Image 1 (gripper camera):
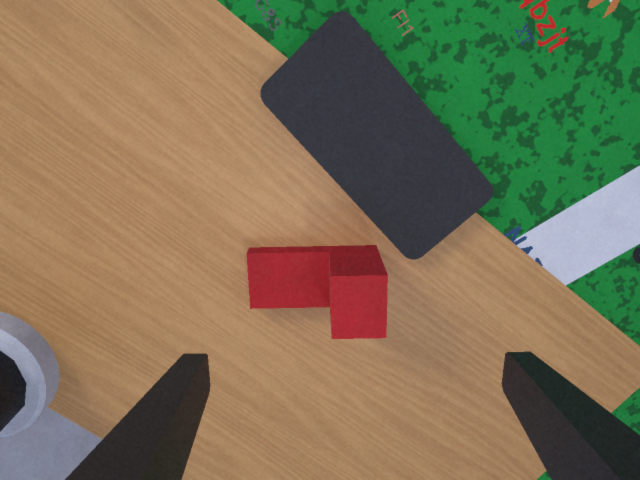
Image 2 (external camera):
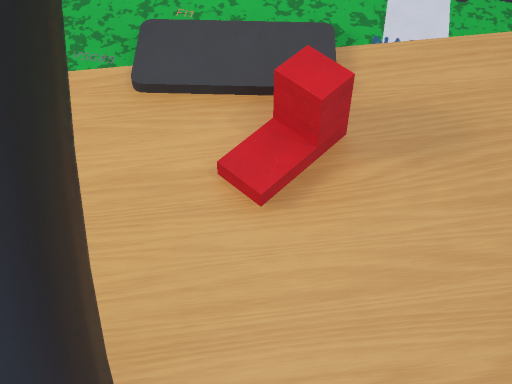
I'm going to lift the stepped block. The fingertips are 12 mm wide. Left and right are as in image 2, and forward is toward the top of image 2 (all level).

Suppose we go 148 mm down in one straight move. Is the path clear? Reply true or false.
true
